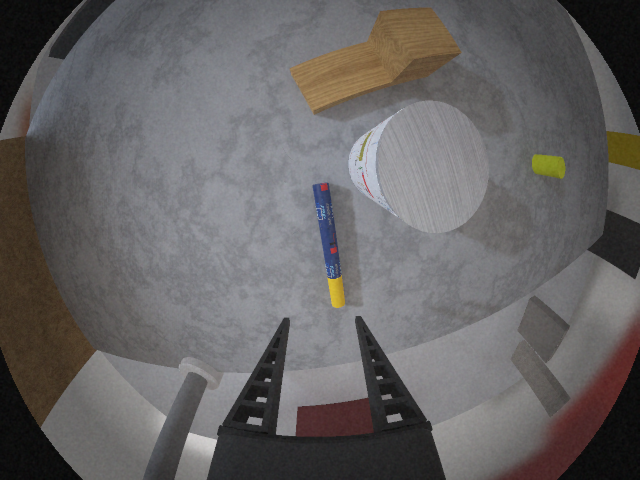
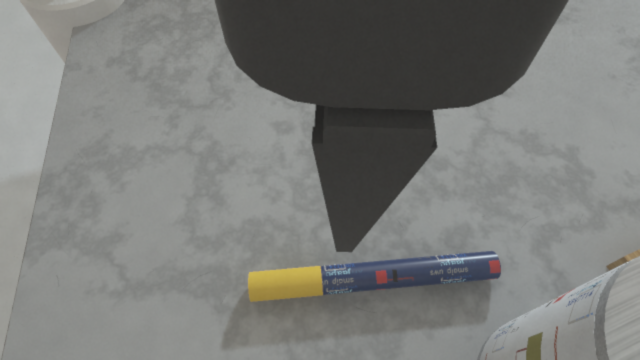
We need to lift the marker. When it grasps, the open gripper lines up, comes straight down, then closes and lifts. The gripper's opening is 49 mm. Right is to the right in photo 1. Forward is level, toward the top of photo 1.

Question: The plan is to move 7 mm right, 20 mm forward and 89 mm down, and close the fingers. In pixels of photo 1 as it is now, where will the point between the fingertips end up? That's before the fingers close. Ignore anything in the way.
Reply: (327, 250)

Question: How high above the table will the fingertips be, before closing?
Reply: 3 mm

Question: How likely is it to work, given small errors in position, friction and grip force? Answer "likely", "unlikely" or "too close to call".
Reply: likely
